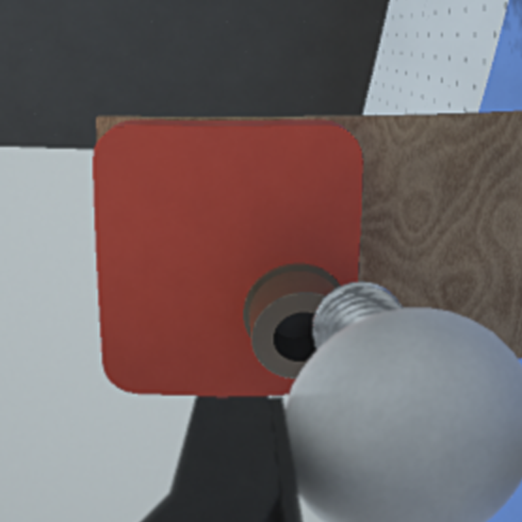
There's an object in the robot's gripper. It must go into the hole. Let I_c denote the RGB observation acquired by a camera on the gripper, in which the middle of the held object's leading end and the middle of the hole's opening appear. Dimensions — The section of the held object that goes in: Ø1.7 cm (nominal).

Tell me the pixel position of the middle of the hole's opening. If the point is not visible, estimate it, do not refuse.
[302, 337]
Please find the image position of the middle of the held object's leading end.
[357, 321]
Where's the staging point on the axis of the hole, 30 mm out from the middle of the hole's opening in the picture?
[314, 386]
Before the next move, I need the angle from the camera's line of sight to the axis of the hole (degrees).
28.1
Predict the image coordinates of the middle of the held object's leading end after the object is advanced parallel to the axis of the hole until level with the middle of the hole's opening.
[307, 208]
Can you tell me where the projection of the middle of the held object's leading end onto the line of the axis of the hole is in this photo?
[340, 494]
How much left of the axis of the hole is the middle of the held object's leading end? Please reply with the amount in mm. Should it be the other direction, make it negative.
-13.0
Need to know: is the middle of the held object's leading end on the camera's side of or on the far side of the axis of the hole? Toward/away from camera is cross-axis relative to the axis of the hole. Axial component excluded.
camera's side
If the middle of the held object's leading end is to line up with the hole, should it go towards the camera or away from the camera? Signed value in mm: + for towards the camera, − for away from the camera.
-40.3
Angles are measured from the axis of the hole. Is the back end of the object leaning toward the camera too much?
Yes
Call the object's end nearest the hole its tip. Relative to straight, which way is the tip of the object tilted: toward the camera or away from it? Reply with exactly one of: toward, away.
away
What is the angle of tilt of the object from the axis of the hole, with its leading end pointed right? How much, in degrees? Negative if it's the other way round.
-0.9
